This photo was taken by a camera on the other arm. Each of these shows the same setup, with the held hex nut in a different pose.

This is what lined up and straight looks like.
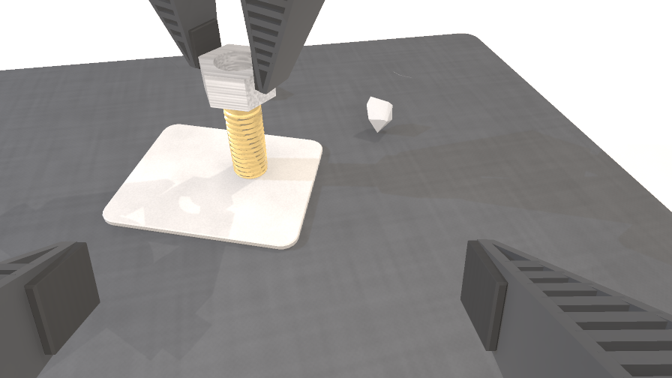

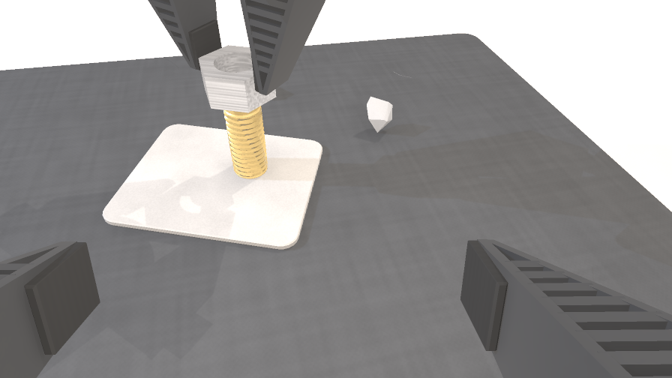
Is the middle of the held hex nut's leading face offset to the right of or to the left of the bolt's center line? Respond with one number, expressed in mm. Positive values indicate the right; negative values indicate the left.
0.0
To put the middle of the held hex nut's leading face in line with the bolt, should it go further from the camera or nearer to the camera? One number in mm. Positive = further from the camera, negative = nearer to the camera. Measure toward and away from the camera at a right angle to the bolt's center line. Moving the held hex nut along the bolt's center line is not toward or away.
0.0
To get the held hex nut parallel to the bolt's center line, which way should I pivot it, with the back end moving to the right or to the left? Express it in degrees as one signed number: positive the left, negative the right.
0.0
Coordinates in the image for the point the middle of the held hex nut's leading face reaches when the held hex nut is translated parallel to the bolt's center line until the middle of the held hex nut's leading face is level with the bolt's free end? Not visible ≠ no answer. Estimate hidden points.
(242, 105)

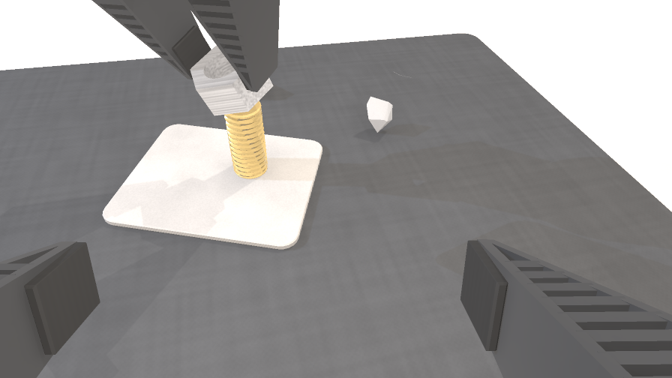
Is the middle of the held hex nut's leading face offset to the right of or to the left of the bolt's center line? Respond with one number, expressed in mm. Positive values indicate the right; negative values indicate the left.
0.0
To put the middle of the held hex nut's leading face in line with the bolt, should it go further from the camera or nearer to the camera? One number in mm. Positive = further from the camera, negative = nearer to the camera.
0.0
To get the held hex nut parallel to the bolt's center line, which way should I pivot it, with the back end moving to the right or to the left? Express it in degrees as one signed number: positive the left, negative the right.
-19.5
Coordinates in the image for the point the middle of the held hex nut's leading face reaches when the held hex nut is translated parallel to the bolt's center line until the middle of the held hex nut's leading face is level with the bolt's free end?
(242, 105)

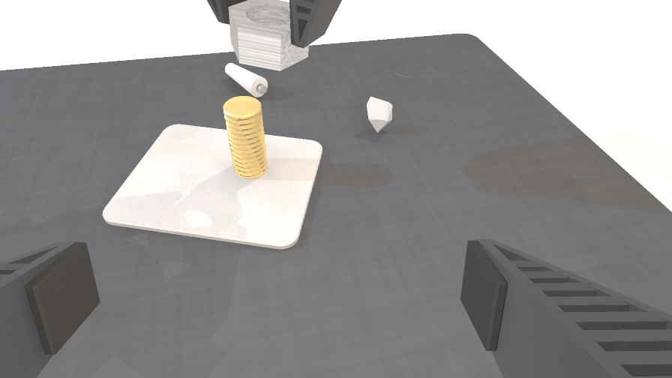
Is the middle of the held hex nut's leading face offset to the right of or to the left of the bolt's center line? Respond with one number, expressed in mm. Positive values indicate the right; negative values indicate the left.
16.1
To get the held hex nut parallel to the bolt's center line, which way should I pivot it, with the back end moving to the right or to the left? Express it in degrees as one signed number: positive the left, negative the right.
4.2
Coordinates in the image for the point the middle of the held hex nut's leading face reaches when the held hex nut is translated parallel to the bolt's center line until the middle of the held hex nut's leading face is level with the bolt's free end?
(273, 103)

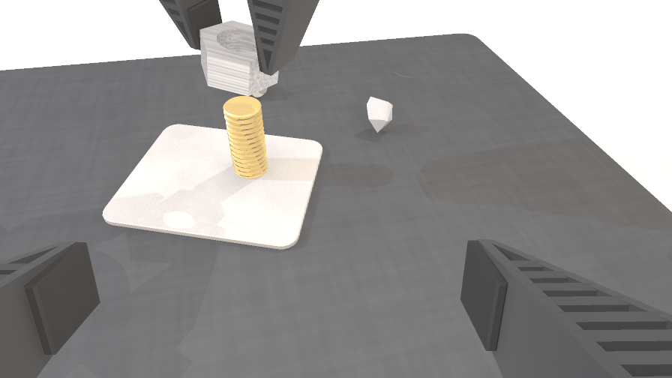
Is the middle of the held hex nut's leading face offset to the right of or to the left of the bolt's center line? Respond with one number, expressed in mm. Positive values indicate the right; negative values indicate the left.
0.9
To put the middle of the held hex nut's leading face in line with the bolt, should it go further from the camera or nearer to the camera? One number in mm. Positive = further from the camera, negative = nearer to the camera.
3.9
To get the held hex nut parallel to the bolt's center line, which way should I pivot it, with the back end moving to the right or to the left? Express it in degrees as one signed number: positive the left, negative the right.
8.5
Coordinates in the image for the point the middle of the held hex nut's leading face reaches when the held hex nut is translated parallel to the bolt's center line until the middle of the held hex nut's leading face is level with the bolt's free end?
(244, 109)

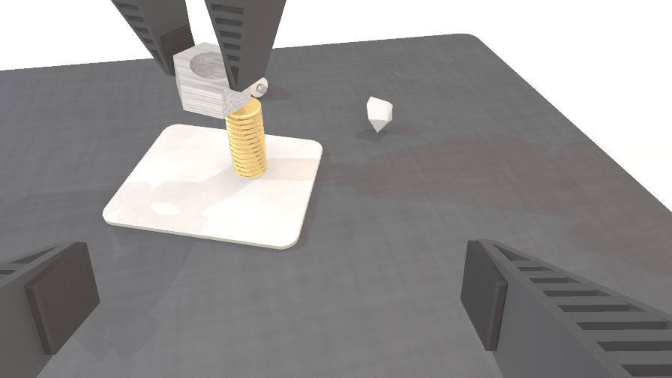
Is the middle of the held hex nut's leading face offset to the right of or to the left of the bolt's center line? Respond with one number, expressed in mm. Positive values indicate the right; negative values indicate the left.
-12.7
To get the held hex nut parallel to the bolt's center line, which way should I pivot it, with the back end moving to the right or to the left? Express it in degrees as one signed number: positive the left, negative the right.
6.8
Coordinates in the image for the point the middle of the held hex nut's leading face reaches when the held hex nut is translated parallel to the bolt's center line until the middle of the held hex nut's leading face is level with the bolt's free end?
(216, 106)

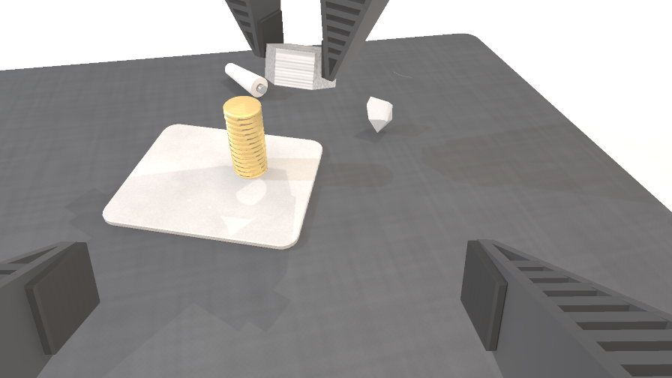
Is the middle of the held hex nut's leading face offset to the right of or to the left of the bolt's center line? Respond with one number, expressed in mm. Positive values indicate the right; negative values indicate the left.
30.4
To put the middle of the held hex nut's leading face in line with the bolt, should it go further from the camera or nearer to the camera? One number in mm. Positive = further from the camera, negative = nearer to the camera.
-4.1
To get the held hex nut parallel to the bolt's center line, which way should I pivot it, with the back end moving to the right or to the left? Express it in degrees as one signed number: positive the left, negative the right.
7.5
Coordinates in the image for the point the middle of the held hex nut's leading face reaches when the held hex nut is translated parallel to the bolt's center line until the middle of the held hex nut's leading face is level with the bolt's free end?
(300, 97)

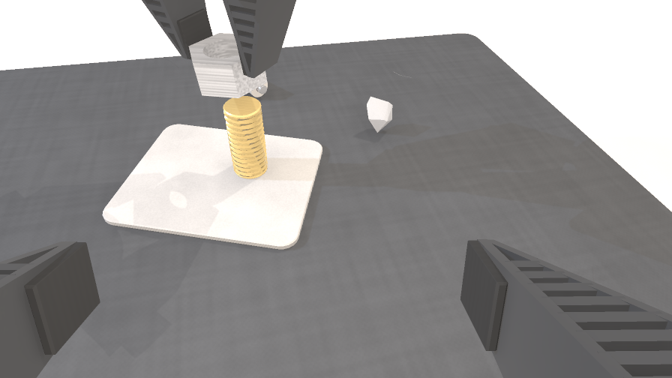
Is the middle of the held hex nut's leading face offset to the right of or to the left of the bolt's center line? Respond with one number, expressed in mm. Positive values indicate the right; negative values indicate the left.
-3.0
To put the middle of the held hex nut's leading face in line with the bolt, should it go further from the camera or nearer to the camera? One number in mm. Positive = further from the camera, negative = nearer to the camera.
-6.2
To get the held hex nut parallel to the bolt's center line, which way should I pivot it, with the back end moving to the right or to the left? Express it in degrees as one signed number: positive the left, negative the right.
-3.4
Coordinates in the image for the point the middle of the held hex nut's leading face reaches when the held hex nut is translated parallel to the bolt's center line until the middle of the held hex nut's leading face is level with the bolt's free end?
(235, 99)
